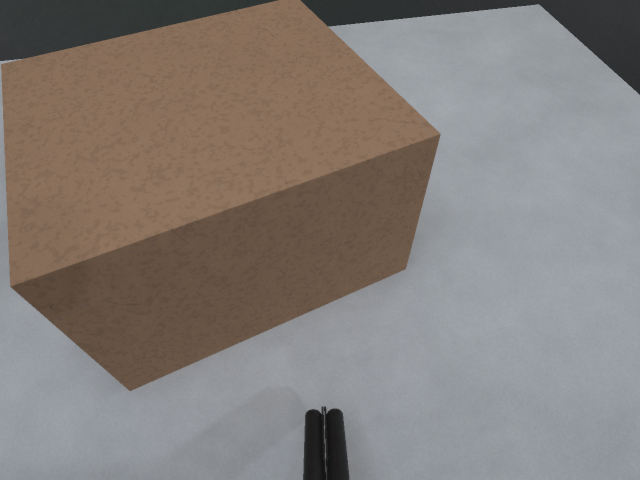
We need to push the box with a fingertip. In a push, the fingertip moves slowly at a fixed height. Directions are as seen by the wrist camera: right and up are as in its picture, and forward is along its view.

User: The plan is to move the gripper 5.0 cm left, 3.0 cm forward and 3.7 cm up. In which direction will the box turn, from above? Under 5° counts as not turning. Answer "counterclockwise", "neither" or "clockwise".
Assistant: clockwise

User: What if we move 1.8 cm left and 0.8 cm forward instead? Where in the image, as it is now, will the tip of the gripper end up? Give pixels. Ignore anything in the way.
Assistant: (269, 409)
